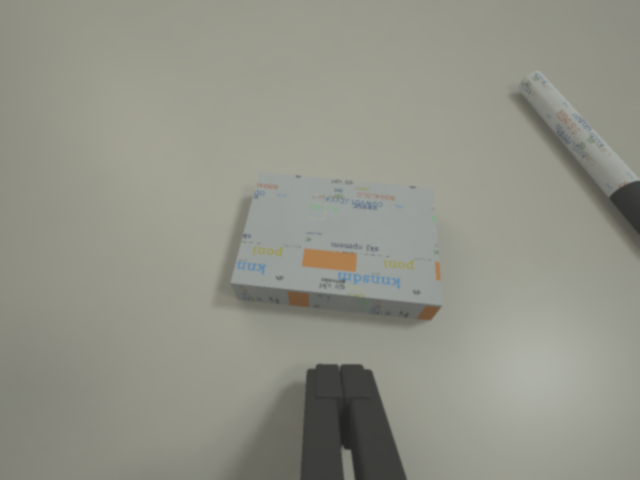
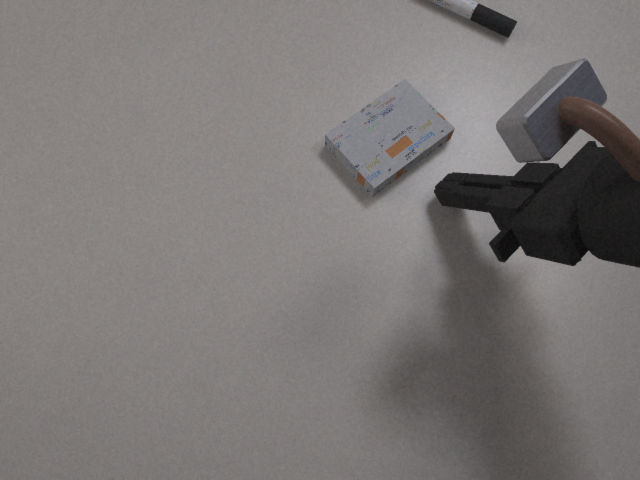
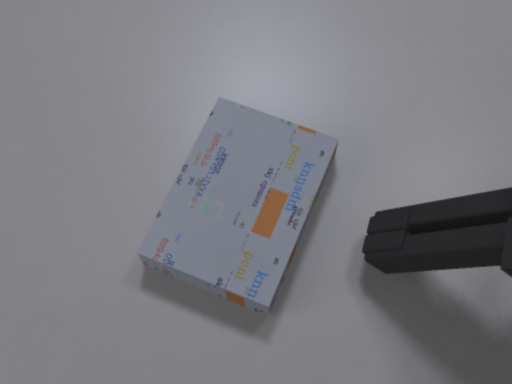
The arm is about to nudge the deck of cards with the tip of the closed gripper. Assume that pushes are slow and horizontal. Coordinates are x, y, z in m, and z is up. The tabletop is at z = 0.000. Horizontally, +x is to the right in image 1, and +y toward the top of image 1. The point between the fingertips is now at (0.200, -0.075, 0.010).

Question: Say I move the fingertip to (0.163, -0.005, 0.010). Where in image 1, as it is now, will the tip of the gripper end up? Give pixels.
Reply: (259, 237)

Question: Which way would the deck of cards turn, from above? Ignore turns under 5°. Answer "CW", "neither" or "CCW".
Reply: CW

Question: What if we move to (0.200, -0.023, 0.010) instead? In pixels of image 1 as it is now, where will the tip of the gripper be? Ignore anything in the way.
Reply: (335, 269)
